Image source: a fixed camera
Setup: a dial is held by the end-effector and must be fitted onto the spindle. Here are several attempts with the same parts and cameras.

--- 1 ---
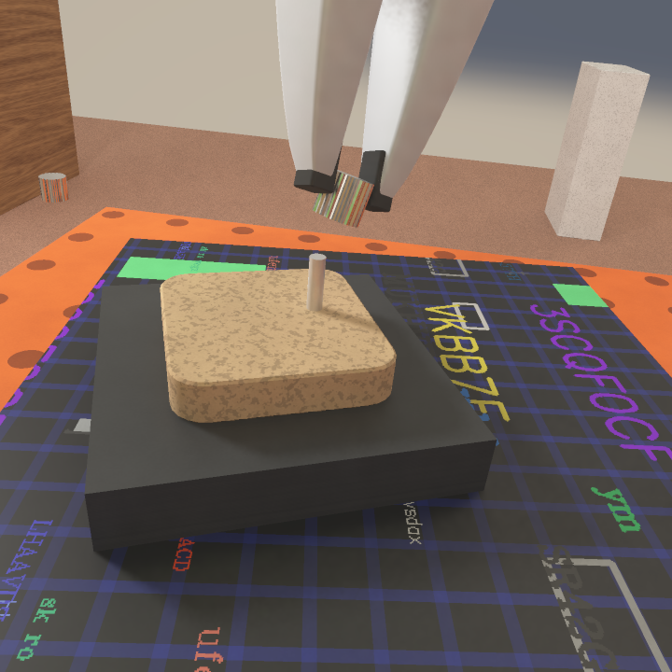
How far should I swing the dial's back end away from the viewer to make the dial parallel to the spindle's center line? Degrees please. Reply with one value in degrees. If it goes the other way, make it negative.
-12.4
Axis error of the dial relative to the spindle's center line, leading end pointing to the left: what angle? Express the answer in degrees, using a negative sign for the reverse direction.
16.2
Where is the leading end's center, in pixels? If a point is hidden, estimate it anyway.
(335, 218)
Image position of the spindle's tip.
(317, 256)

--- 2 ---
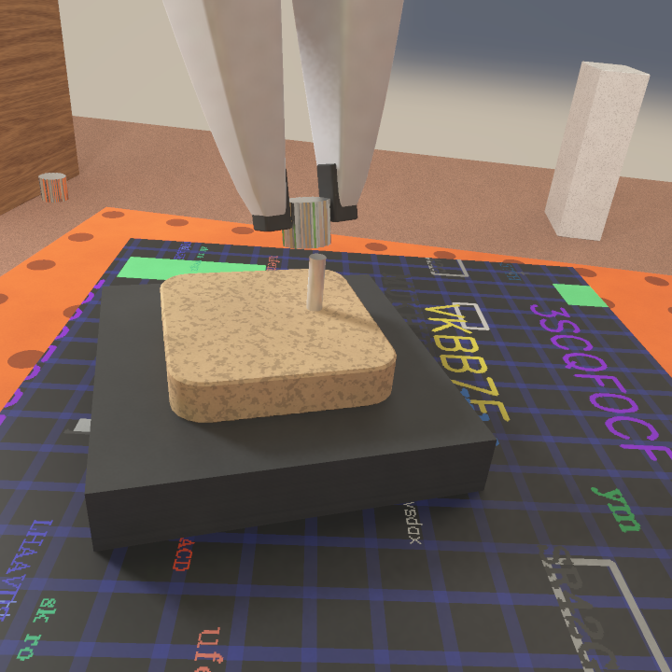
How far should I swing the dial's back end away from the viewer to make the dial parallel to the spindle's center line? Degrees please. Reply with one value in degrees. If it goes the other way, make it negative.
-10.4
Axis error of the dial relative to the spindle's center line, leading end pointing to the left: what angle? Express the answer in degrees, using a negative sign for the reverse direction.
-6.1
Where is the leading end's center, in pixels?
(307, 244)
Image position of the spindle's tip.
(317, 256)

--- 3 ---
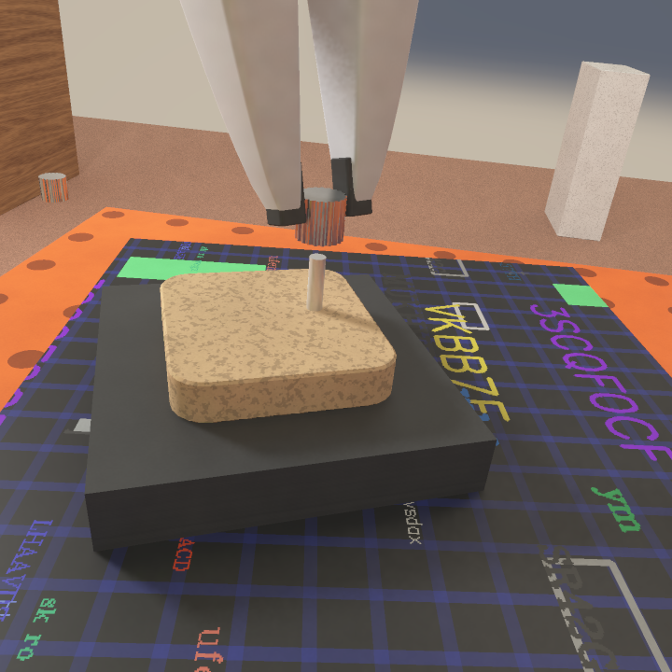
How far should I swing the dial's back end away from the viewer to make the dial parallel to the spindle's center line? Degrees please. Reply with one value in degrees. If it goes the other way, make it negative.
0.0
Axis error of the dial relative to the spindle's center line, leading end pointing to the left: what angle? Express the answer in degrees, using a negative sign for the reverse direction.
0.0
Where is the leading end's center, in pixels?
(319, 237)
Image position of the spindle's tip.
(317, 256)

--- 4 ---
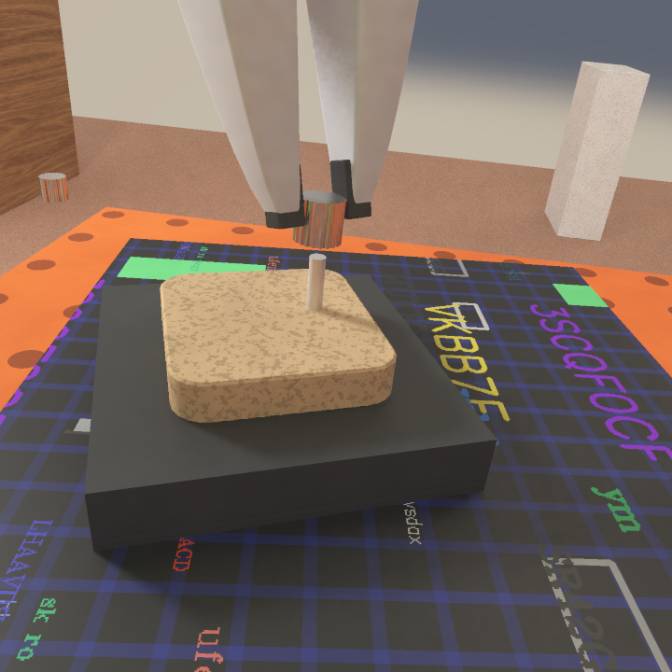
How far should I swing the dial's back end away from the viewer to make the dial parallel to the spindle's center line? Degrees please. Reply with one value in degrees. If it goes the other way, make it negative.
-2.8
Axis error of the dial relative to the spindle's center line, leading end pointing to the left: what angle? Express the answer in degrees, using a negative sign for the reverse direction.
2.1
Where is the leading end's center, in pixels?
(316, 240)
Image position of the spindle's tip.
(317, 256)

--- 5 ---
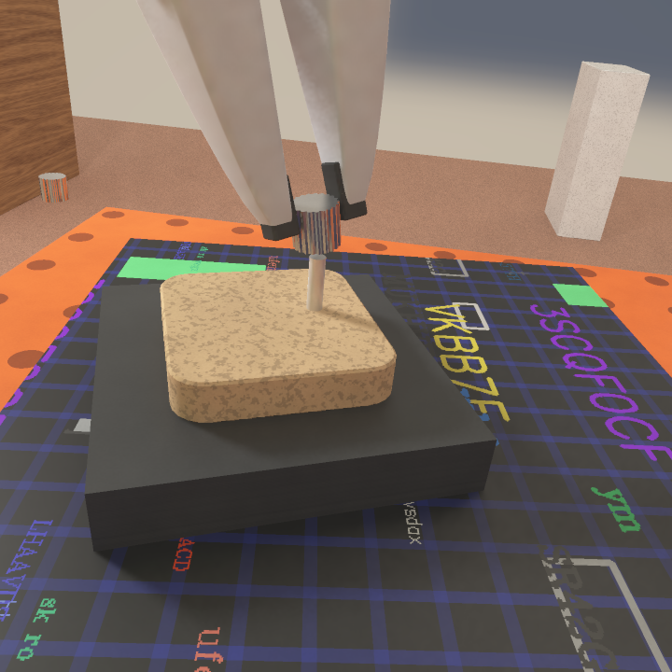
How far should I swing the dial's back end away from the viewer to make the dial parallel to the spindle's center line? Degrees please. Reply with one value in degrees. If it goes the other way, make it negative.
4.6
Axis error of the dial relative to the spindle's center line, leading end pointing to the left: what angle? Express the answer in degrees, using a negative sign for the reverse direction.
-7.1
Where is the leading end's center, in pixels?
(317, 243)
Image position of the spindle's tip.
(317, 256)

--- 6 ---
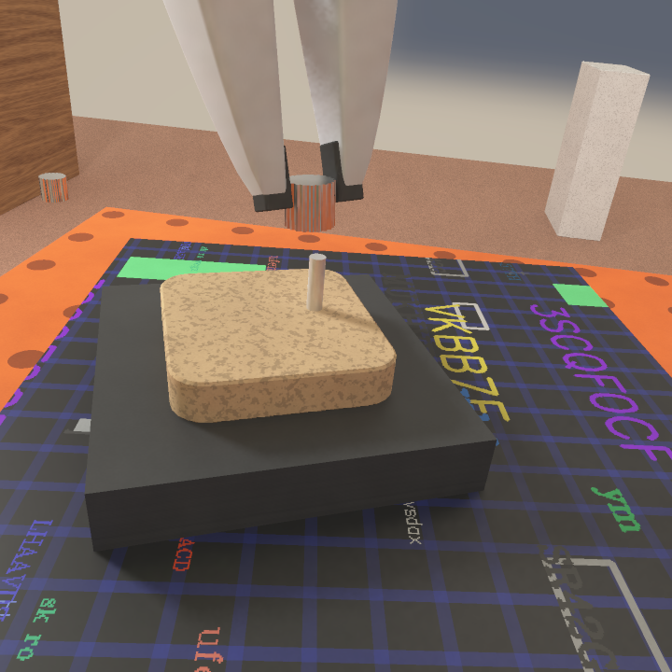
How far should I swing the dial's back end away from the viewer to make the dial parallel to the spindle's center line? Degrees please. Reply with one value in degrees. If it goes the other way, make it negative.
-3.2
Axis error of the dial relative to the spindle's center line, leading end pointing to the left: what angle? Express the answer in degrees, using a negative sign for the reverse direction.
-3.3
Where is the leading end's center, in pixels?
(309, 225)
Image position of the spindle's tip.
(317, 256)

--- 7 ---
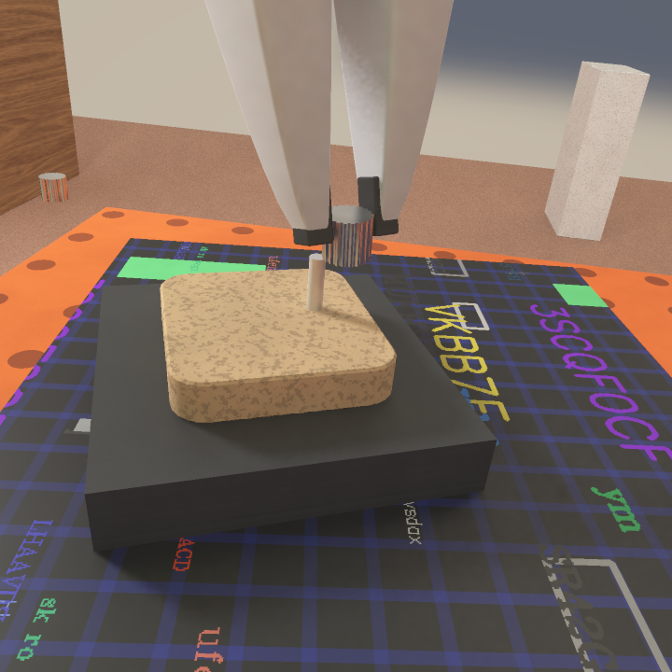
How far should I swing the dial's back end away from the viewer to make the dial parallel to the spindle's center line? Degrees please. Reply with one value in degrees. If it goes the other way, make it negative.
3.2
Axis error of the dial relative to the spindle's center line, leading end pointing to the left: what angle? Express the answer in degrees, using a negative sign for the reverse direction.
-2.6
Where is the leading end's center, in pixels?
(346, 256)
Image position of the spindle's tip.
(317, 256)

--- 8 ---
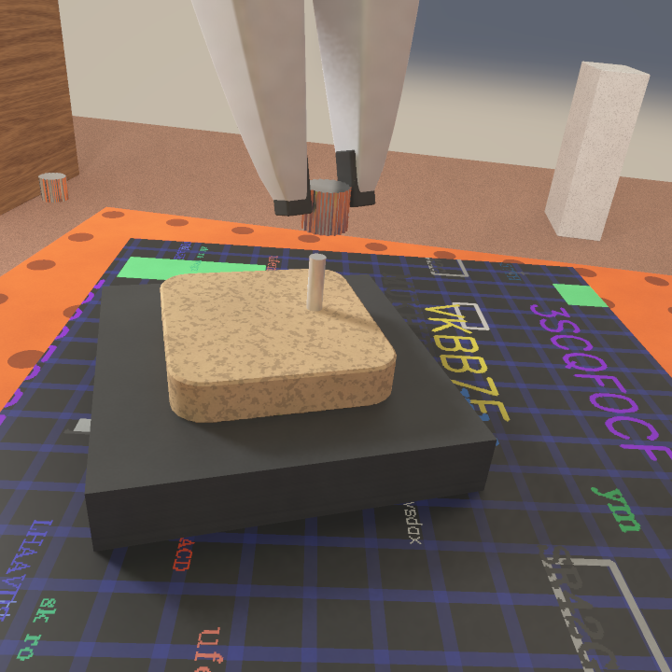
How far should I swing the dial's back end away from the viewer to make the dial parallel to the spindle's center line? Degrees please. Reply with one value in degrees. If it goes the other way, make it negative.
0.1
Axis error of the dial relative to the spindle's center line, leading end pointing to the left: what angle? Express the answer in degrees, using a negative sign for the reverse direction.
-0.2
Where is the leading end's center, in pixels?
(324, 227)
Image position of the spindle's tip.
(317, 256)
